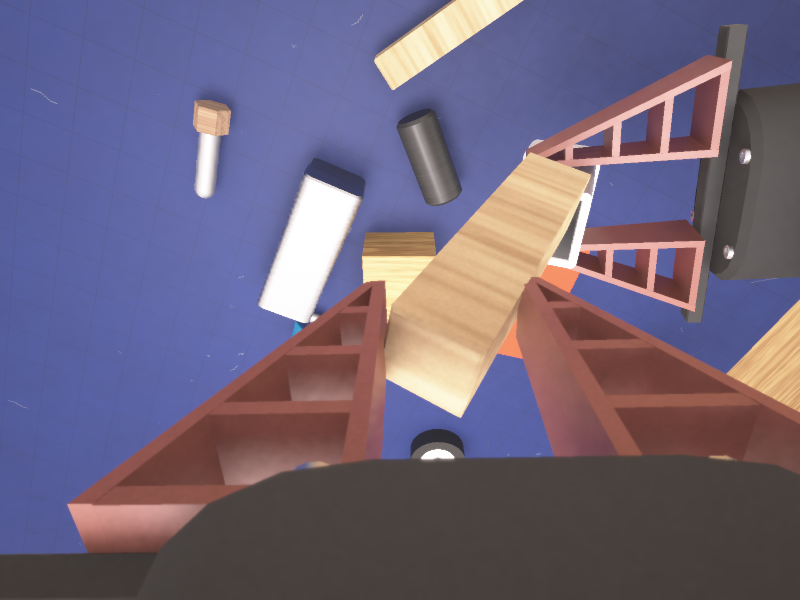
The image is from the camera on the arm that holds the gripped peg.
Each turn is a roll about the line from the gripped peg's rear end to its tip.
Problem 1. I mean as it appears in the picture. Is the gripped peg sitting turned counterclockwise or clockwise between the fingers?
Clockwise

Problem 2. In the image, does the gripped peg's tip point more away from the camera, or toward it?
Away

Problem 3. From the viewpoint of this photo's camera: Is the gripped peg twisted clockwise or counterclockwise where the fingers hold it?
Clockwise

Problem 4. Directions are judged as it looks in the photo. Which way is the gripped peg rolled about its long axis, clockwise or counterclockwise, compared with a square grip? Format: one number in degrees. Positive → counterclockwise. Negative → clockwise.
-13
